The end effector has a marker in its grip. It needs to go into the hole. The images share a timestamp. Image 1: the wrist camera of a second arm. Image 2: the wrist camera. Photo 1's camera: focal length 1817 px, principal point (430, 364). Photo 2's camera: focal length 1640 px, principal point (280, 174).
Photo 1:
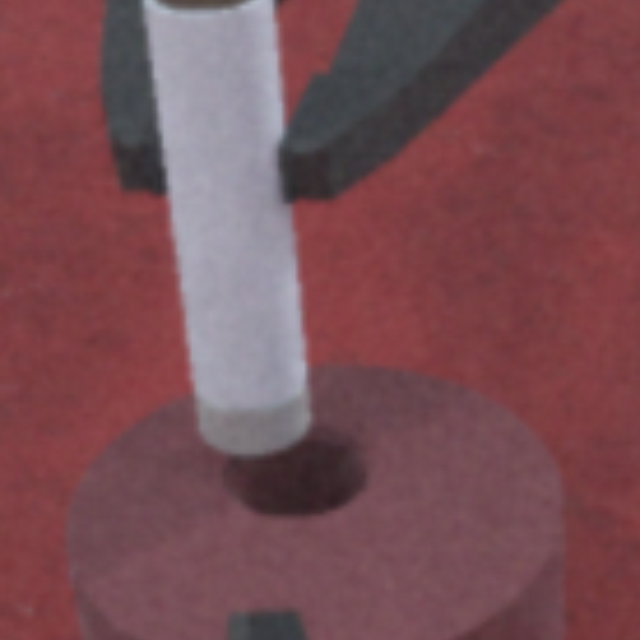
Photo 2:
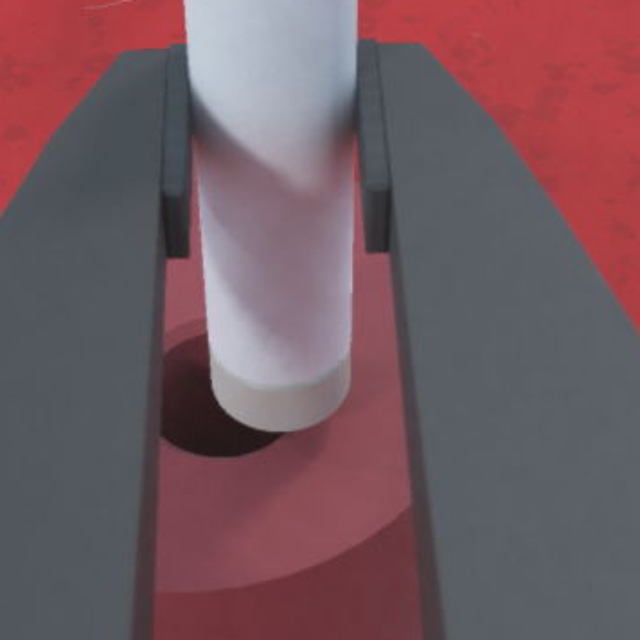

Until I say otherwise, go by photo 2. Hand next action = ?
Move the marker 7.3 mm left and 4.0 mm farther from the camera. Then push it straight in.
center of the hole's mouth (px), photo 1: (298, 470)
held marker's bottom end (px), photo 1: (255, 427)
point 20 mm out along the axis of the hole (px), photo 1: (288, 364)
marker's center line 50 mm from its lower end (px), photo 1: (224, 140)
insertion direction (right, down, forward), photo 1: [0.04, 0.83, 0.55]
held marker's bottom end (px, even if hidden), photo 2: (281, 381)
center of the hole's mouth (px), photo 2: (223, 384)
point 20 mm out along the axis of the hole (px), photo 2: (216, 278)
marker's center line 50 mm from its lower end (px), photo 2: (272, 72)
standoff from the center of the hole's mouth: 5.0 mm
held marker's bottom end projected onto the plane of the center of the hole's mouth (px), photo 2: (281, 406)
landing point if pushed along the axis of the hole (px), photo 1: (258, 452)
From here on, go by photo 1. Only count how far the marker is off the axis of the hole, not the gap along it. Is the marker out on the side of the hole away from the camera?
Yes
